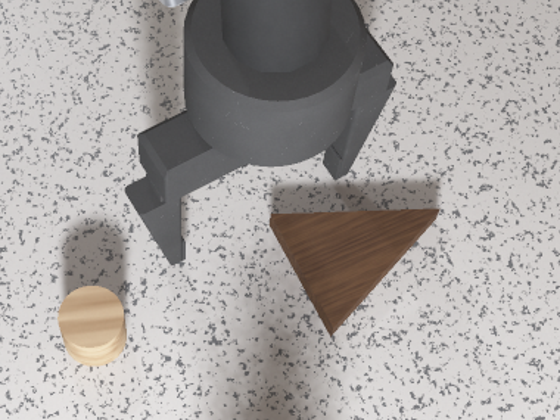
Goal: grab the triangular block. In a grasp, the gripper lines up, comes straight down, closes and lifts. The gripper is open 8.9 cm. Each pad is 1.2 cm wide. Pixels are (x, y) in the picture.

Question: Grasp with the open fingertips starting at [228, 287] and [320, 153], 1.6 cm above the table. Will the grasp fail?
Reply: Yes
